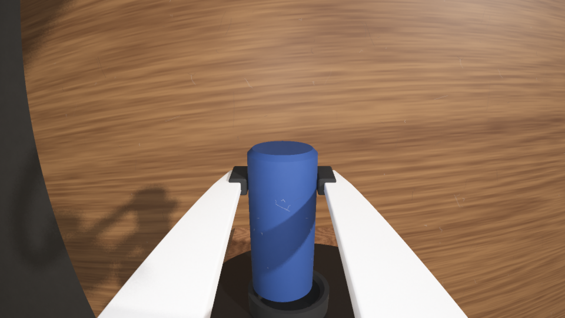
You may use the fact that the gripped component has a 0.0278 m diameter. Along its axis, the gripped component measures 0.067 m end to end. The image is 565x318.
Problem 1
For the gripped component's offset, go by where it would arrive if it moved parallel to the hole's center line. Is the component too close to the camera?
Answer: Yes.
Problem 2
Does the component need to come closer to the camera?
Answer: No.
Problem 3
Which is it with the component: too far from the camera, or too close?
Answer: Too close to the camera, 2 mm.
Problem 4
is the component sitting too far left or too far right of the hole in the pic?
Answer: too far left
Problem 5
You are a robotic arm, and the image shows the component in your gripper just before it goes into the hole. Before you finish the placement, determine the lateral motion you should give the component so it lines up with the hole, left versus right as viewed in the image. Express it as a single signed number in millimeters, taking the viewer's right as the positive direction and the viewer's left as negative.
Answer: +3 mm
